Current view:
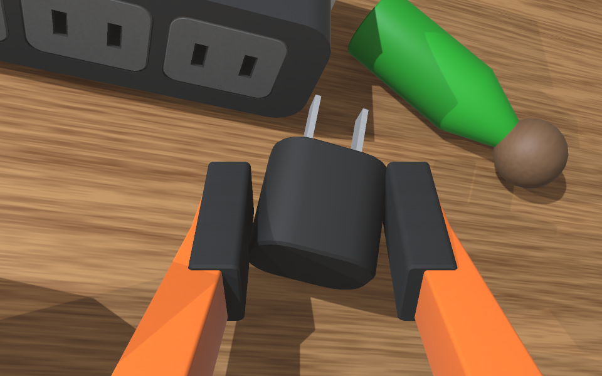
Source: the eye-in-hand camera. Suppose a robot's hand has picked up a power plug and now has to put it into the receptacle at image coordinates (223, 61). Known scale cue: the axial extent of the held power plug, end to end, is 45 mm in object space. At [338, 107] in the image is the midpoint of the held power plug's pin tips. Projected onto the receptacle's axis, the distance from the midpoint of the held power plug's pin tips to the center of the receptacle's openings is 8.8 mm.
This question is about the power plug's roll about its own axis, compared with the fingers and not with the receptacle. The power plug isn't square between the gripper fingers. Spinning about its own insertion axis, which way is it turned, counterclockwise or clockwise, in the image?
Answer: clockwise
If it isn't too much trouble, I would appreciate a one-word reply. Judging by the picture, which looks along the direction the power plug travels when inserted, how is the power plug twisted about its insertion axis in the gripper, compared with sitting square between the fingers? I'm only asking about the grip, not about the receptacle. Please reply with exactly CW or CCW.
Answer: CW
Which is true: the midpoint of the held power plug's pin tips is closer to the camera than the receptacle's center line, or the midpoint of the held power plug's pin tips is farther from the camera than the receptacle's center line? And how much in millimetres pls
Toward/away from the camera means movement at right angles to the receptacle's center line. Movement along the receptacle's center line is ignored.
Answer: farther, 5 mm
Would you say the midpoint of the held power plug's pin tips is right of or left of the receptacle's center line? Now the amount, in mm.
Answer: right, 30 mm
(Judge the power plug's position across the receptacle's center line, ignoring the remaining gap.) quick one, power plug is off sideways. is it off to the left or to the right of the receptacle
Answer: to the right
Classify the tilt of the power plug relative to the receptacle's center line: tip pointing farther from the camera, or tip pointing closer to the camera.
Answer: closer
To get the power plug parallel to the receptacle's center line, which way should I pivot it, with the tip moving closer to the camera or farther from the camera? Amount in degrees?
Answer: farther, 4 deg
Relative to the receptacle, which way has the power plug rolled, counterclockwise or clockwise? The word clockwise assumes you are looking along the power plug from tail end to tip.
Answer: counterclockwise
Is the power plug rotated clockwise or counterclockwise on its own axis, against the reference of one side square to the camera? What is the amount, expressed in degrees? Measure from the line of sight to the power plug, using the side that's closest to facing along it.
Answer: clockwise, 10 deg
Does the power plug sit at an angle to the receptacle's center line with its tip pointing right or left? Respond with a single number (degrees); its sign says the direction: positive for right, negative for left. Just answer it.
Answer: 9
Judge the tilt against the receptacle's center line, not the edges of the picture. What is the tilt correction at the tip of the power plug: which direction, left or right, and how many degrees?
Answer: Left, 9°
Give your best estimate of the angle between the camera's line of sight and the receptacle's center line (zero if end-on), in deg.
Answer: 48 deg
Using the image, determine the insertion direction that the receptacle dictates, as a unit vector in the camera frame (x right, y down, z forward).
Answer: [0.03, -0.86, 0.50]
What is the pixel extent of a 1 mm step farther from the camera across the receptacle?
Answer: 2.7
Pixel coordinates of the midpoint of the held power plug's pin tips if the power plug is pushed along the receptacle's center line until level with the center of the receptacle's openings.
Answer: [338, 81]
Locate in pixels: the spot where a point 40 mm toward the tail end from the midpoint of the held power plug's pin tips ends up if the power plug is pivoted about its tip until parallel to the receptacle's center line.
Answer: [340, 248]
